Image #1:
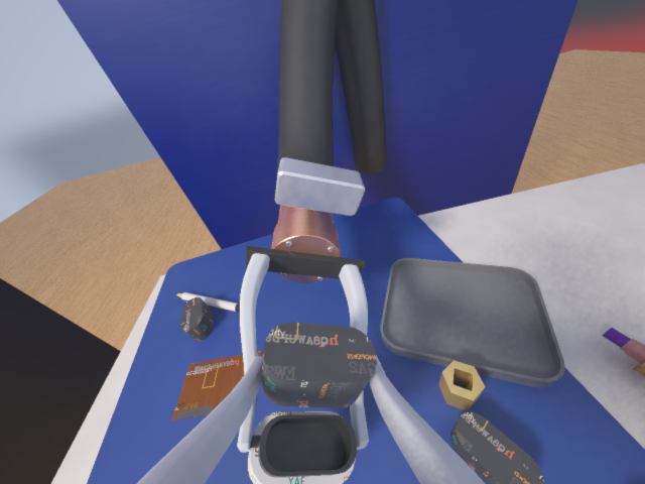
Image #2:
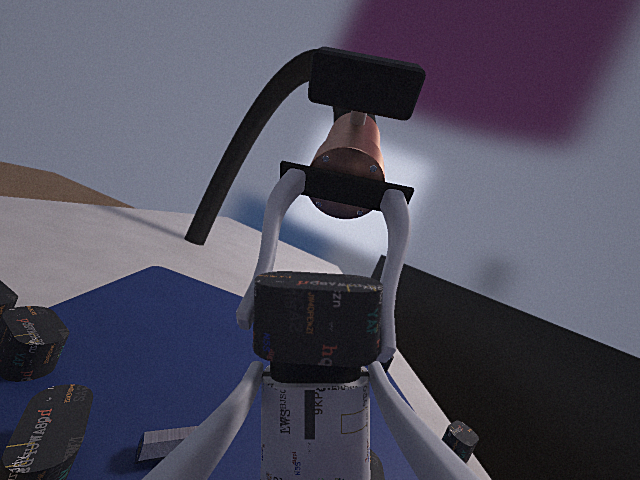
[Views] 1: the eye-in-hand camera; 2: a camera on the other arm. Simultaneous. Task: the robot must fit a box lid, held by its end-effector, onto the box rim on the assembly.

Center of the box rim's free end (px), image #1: (309, 443)
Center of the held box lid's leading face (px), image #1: (312, 378)
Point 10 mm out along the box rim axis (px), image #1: (314, 439)
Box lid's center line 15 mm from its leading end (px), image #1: (317, 363)
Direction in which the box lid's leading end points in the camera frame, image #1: [-0.17, 0.78, 0.60]
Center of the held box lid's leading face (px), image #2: (315, 346)
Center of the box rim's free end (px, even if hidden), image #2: (315, 345)
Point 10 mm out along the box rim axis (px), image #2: (315, 325)
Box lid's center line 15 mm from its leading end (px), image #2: (317, 309)
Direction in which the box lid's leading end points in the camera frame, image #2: [-0.05, 0.99, 0.09]
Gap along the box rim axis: 9.3 mm
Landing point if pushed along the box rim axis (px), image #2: (315, 369)
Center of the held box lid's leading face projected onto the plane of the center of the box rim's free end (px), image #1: (309, 384)

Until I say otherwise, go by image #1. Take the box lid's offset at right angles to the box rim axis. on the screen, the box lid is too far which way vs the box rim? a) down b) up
b

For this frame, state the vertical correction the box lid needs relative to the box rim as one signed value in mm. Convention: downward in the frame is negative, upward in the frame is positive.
-24.0 mm

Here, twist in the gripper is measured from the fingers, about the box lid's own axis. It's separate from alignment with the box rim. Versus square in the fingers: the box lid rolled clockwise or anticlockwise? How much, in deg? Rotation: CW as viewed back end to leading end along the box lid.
1° anticlockwise

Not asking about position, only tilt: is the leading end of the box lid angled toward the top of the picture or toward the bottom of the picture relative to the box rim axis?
Down

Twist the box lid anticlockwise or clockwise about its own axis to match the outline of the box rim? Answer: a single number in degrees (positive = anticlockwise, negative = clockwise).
2

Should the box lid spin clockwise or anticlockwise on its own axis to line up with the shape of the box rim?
Anticlockwise

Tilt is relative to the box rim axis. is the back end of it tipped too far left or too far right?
left
